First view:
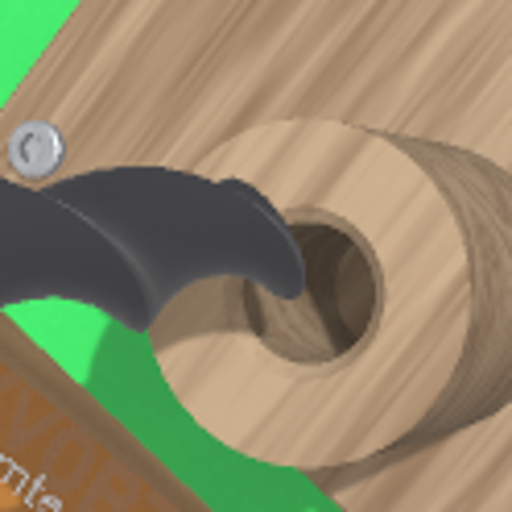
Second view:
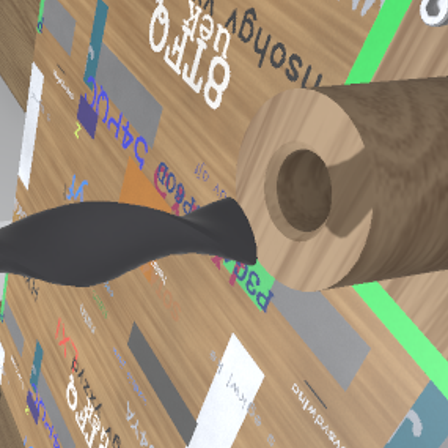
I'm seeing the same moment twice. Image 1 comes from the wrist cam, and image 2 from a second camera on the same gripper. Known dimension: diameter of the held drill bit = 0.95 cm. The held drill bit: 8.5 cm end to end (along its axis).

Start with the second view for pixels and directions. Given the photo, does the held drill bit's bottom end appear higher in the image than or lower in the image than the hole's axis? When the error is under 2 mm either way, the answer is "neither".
Lower
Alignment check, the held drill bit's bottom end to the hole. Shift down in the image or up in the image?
Up
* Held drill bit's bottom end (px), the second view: (239, 230)
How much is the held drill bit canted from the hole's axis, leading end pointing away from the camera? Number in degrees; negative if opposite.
1
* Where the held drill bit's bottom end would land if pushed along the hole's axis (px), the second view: (298, 222)
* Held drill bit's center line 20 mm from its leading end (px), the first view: (130, 249)
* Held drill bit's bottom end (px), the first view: (260, 238)
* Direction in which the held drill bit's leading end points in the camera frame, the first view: [0.29, -0.05, 0.96]
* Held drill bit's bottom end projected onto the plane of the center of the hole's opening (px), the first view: (302, 239)
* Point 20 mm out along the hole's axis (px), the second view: (147, 210)
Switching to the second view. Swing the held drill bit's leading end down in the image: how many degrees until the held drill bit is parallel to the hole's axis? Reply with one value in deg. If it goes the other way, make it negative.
-2
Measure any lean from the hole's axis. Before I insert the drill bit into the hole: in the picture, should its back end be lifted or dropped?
Dropped
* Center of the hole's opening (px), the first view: (303, 293)
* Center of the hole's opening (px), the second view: (295, 191)
